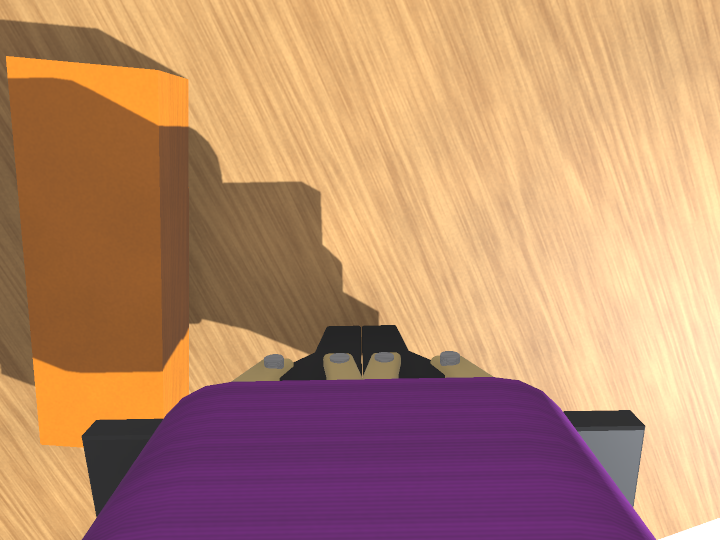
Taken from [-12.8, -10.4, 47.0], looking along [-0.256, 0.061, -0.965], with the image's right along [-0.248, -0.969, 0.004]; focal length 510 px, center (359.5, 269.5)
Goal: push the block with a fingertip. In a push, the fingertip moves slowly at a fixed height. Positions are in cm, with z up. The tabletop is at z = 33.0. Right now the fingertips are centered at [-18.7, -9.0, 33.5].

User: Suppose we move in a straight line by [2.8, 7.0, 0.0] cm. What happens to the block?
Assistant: It slides, and turns clockwise by about 40° (seen from above).
